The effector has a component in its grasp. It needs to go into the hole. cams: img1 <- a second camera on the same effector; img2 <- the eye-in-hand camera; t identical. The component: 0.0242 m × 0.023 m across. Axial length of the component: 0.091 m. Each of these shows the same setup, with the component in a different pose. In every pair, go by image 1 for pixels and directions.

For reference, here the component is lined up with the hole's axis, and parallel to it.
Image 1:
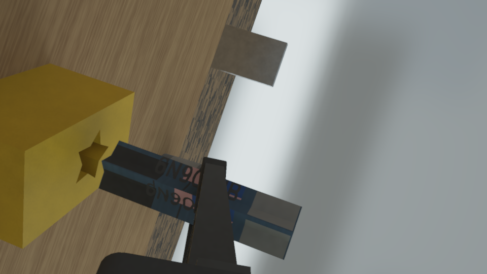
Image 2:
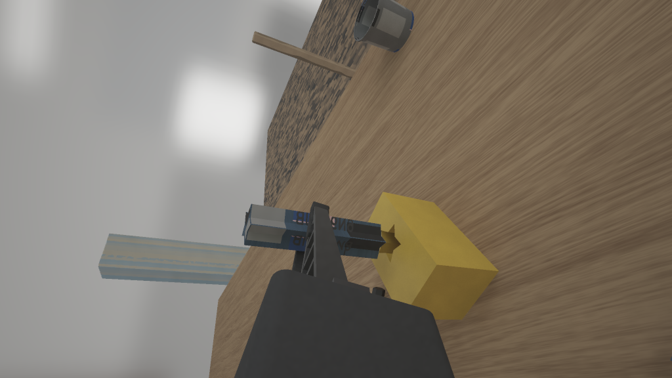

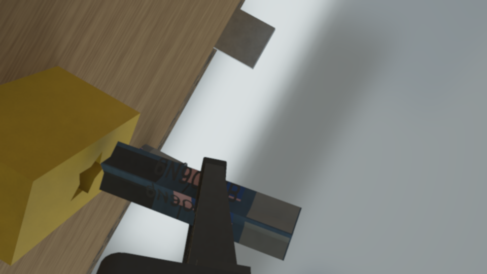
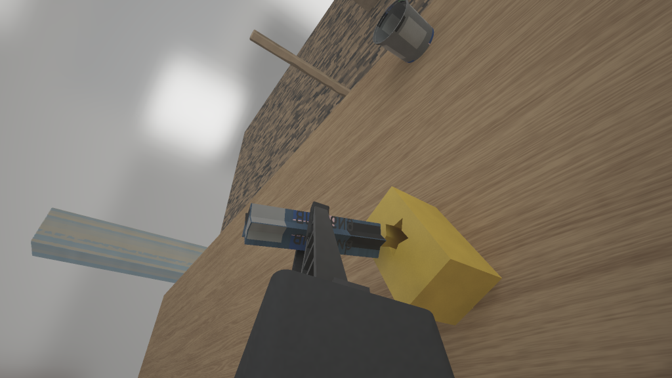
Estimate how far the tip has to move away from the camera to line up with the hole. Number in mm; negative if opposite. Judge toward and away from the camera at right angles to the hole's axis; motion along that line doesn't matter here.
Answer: +3.7
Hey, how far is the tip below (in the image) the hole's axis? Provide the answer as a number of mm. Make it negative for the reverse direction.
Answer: -9.7
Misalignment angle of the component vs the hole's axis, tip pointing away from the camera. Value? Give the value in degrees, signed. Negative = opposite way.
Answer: +8
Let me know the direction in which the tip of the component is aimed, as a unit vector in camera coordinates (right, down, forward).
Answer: [-0.93, -0.32, 0.17]
